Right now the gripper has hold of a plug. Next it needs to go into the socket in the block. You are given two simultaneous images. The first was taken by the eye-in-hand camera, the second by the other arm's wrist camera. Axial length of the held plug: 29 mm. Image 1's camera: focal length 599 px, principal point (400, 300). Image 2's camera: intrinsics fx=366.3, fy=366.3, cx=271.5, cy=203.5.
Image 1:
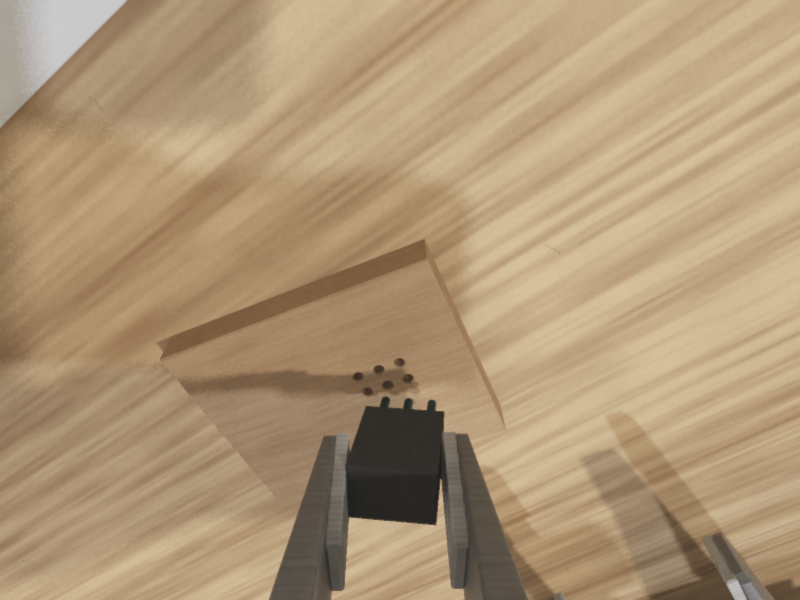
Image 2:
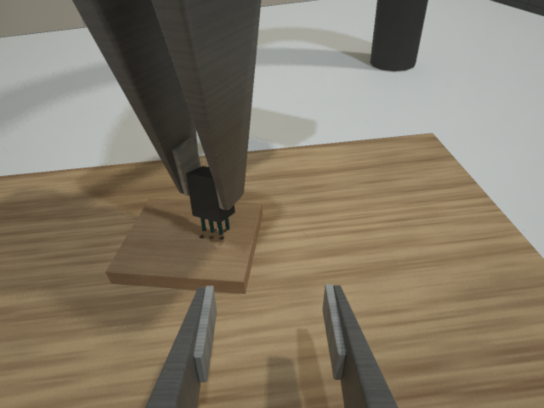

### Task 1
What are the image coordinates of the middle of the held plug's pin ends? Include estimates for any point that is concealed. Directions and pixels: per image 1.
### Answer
(408, 412)
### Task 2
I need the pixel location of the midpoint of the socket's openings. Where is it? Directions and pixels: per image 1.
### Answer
(383, 378)
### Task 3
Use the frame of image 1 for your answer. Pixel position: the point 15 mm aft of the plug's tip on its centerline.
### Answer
(400, 451)
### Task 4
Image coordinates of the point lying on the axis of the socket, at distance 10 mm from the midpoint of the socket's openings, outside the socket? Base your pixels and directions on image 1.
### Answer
(383, 408)
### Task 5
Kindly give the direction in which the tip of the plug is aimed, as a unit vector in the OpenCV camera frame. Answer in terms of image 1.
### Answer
[0.12, -0.35, 0.93]
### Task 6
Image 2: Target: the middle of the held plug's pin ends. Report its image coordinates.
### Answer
(216, 229)
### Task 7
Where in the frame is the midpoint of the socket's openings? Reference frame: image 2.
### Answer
(213, 233)
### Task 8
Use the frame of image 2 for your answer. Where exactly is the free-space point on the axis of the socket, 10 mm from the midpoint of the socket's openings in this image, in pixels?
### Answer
(209, 218)
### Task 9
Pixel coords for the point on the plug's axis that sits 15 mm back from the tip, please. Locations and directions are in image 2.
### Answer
(212, 200)
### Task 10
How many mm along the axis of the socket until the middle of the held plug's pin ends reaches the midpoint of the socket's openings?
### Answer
8 mm
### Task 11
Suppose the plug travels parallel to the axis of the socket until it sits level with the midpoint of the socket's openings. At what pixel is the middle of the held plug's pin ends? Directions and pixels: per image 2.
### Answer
(218, 241)
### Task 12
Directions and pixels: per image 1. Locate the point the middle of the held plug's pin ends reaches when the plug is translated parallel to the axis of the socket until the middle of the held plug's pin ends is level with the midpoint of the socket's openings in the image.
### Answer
(407, 387)
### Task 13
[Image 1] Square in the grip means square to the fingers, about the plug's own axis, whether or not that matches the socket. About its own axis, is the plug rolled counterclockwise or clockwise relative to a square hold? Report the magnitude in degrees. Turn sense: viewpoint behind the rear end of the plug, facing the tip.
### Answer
0.9° clockwise
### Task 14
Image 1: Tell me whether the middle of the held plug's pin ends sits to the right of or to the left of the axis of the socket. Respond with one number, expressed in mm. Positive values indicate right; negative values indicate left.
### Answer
+6
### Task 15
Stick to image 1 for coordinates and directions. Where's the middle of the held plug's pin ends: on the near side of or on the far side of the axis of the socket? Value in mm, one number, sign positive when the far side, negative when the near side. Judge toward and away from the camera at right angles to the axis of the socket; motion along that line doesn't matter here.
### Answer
+3
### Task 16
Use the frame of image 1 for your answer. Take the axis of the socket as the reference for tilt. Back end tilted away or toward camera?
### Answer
toward
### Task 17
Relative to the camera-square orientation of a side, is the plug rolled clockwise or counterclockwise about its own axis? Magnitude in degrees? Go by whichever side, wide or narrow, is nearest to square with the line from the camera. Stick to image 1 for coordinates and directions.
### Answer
9.5° counterclockwise
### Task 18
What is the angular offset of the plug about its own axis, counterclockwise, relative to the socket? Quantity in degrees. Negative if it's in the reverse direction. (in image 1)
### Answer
-22.9
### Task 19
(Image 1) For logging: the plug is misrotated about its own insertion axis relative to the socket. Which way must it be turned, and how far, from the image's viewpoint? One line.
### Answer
counterclockwise 22.9 degrees
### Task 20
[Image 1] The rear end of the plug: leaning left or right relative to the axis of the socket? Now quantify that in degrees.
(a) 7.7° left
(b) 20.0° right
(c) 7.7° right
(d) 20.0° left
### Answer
a
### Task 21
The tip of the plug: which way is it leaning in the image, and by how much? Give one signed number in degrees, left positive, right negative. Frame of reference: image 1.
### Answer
-7.7°
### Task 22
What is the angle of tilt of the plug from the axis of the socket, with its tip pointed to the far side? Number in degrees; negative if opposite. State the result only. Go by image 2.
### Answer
-14.9
